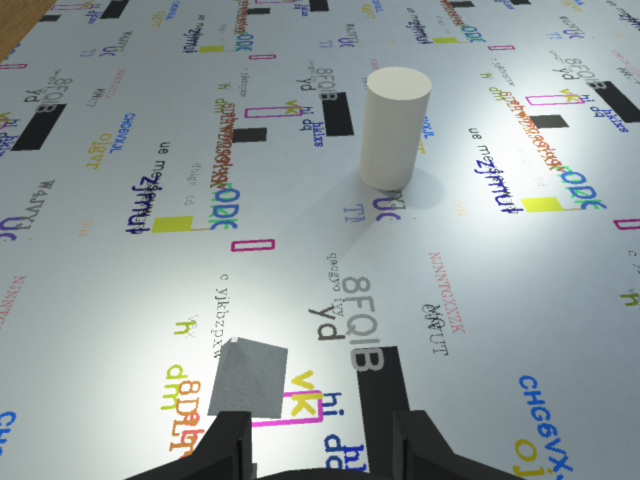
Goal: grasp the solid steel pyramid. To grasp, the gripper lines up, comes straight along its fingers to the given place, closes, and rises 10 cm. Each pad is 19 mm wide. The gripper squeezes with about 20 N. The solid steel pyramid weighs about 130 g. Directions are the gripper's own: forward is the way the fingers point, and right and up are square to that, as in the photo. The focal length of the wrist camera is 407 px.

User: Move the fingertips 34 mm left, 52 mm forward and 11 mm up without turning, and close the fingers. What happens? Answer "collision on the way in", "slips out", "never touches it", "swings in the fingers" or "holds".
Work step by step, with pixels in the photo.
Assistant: Open fingertips: [191, 346] and [290, 345]
Their height above the table: 25 mm
Way in: clear.
The fingers overlap it by 17 mm from their tips.
Width at the pads: 18 mm
Once gripped, the pads press on it about 20° from head-on.
Weight: about 130 g
Center of mass: [246, 370]
The pads can hold that.
Answer: holds
